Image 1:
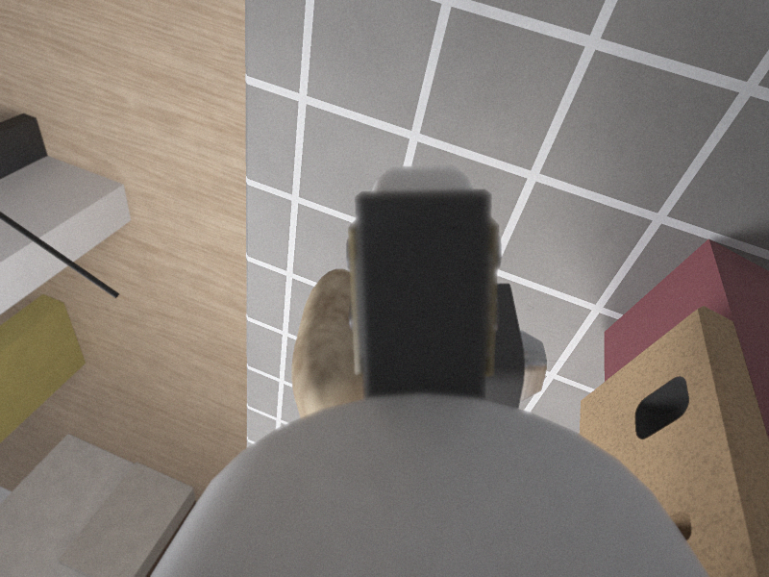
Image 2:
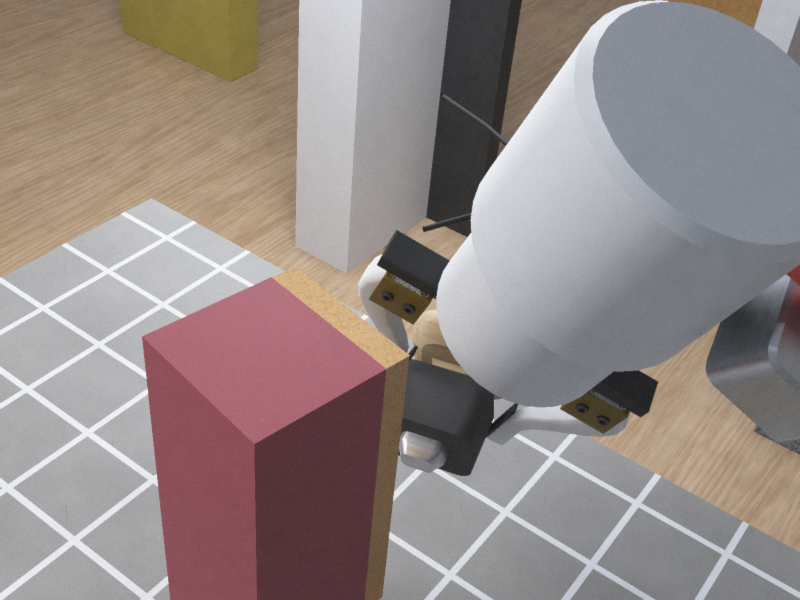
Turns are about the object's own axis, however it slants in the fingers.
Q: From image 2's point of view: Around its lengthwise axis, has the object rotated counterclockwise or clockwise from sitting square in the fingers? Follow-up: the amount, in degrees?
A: counterclockwise, 25°
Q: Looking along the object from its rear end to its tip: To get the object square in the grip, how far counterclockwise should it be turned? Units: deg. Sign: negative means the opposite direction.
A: 25
